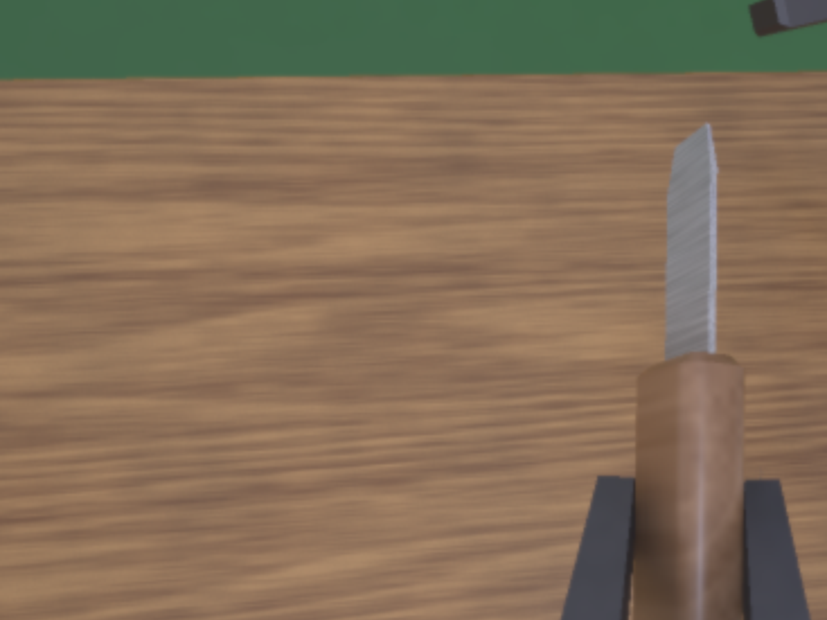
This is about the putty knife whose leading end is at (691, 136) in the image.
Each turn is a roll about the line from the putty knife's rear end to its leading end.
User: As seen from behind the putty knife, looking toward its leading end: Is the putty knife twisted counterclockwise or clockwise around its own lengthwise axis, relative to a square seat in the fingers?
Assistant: clockwise
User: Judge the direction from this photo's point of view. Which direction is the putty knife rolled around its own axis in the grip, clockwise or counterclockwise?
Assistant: clockwise
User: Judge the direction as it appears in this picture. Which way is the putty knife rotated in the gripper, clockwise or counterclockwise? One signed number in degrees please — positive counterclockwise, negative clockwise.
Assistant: -30
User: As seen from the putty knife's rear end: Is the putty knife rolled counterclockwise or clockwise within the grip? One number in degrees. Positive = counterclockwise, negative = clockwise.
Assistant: -30
